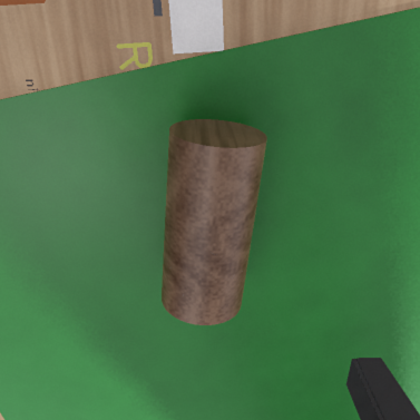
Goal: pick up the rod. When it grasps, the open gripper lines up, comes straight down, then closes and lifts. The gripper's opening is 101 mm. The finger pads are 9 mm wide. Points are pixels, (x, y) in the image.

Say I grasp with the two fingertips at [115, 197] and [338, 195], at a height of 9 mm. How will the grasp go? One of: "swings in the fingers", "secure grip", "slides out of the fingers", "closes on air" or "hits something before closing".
secure grip
